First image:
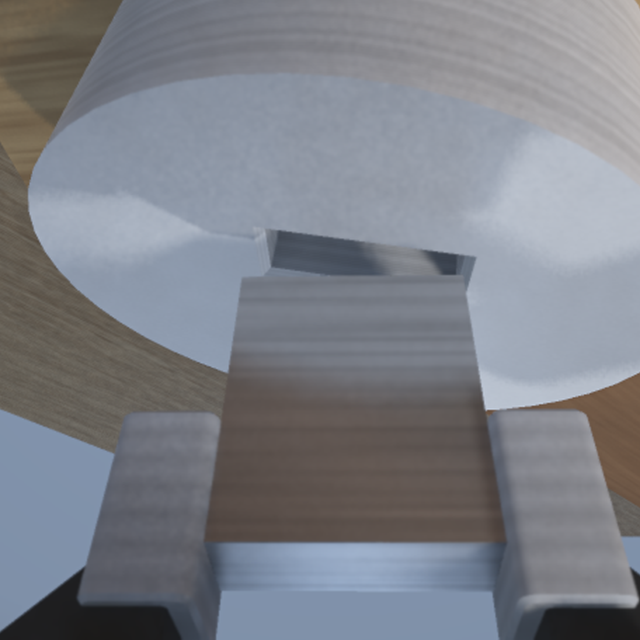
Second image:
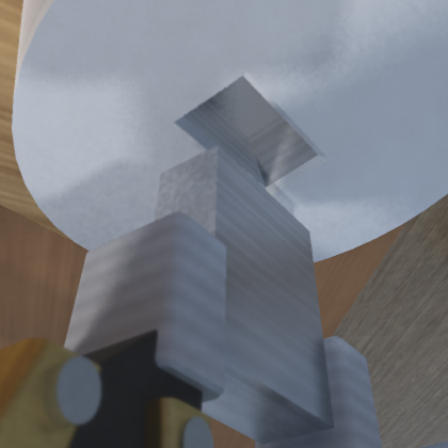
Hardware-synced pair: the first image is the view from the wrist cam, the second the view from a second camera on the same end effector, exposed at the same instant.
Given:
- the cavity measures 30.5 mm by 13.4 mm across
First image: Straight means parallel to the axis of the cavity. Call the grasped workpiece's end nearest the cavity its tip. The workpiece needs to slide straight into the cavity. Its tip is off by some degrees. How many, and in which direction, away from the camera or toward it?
12.3 degrees, away from the camera.
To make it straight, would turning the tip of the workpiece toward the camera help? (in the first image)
Yes
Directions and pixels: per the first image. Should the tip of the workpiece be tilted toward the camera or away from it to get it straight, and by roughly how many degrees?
Toward the camera, 12.3°
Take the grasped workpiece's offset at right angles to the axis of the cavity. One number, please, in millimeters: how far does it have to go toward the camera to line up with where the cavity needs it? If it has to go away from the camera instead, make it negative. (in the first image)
-7.6 mm
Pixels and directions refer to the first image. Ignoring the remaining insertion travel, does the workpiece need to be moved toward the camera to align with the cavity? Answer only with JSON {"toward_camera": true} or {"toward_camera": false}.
{"toward_camera": false}
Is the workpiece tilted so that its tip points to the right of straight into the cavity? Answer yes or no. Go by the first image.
no
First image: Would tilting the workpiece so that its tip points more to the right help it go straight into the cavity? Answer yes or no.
yes
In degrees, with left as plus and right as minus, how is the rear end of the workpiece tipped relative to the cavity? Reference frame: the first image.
-7.5°
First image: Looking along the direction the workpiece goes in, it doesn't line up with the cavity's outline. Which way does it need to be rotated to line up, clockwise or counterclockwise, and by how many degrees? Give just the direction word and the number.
clockwise 2.3
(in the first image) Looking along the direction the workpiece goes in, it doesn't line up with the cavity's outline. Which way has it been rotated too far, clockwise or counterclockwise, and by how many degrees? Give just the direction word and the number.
counterclockwise 2.3
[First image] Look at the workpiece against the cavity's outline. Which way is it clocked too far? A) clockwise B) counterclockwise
B
